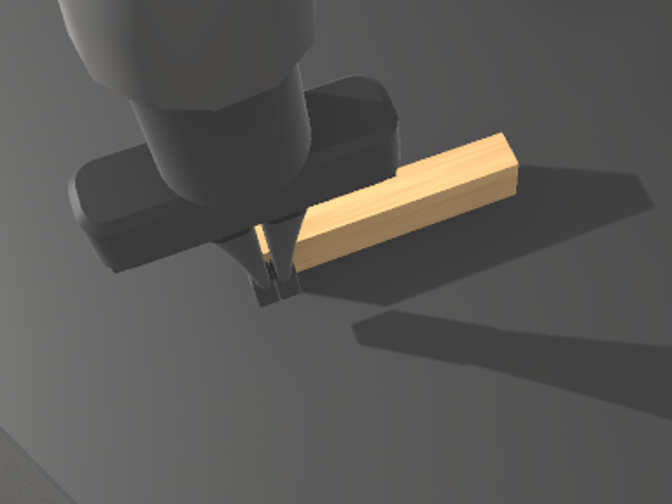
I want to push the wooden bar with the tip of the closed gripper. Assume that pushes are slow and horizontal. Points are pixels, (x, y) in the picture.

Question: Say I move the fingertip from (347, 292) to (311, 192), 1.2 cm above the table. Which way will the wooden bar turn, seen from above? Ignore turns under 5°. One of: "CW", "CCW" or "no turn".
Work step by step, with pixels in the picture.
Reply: In the picture, it goes mostly up.
The center of mass is at (382, 208).
The push's line passes left of the center of mass.
Pushing up, left of the center of mass, turns it clockwise.
Answer: CW
